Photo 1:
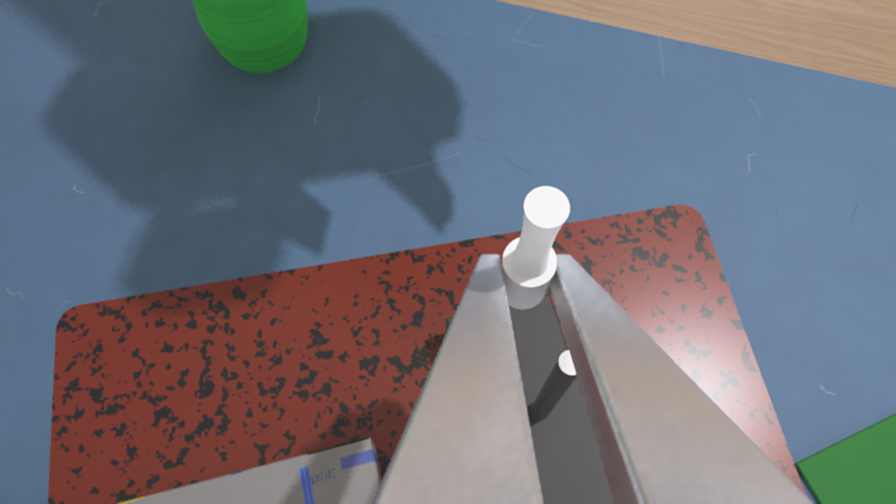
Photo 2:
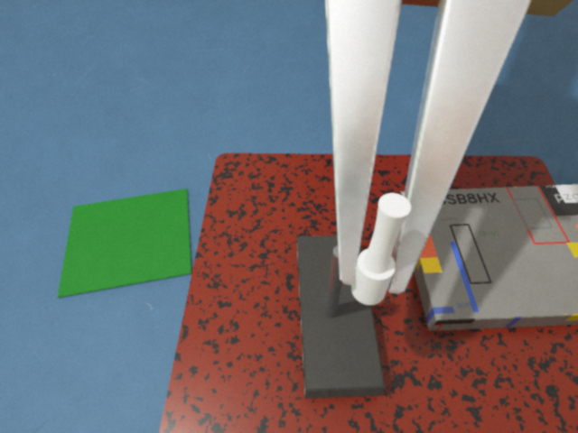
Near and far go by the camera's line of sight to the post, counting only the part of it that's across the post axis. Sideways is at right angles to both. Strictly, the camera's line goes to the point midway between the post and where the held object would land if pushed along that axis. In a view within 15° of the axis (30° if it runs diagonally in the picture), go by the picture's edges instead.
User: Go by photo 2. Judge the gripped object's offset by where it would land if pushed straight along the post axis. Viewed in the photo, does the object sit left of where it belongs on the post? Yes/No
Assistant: No

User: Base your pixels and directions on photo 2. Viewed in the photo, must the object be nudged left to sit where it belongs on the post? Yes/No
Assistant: Yes

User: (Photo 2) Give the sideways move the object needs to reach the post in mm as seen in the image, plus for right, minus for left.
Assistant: -14.6 mm

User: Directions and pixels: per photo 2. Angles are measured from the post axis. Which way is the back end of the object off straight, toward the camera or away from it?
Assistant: Away from the camera, by 2.7°.

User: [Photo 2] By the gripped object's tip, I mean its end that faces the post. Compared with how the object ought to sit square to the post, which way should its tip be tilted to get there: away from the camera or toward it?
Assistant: Away from the camera

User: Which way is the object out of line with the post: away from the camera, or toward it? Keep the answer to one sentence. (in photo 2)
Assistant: It is out of line toward the camera.

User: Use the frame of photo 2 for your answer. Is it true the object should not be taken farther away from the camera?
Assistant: No

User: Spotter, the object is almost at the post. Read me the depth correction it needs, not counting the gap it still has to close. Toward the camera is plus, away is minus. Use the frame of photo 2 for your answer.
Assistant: -18.3 mm
